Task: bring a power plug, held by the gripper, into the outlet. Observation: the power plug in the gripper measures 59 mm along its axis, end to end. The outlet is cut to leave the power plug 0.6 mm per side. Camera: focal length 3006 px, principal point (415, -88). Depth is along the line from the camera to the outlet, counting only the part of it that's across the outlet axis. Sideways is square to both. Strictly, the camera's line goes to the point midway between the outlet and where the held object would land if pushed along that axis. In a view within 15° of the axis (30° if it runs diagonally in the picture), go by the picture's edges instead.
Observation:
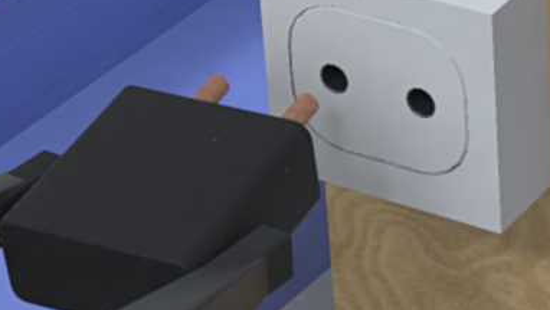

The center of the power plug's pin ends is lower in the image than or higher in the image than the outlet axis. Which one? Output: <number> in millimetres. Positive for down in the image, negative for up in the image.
-13.2

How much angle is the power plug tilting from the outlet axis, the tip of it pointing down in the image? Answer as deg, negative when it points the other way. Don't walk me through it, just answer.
-7

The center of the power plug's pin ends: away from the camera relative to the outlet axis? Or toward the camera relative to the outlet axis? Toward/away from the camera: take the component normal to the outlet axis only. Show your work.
Tip at (265, 91), outlet at (377, 90)
Gap along the axis ≈ 8.2 mm
Pushed straight in, it lands at (289, 71)
Its miss has a component of 55.0 px away from the camera
Scale that way ≈ 3.78 px/mm
Offset = 55.0 / 3.78 = 14.6 mm
=> Away

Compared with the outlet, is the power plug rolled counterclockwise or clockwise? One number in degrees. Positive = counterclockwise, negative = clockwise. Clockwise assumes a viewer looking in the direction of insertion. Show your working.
Across its tip, its midline runs from (211, 80) to (319, 103)
Matched to the outlet, that would run from (211, 80) to (319, 103)
So it's rolled about 0°
=> 0
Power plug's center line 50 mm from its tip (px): (127, 252)
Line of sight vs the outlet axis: 45 degrees
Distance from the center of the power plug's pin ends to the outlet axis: 19.6 mm
